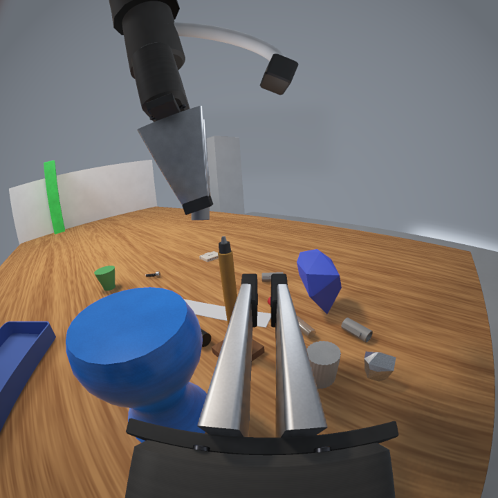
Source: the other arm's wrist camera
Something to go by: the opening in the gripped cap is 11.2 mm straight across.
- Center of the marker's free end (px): (223, 236)
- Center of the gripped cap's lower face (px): (200, 220)
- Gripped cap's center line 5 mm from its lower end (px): (200, 213)
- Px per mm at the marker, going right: 1.3
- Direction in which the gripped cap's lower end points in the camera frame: [0.01, 0.99, 0.12]
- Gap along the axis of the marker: 0.0144 m
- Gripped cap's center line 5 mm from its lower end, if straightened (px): (199, 213)
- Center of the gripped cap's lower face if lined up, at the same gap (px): (221, 218)
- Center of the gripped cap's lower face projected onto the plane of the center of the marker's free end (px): (202, 238)
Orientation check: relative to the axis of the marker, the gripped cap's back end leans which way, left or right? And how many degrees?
Right, 5.4 degrees
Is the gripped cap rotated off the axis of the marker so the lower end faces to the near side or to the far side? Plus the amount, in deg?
Near side, 11.5 degrees
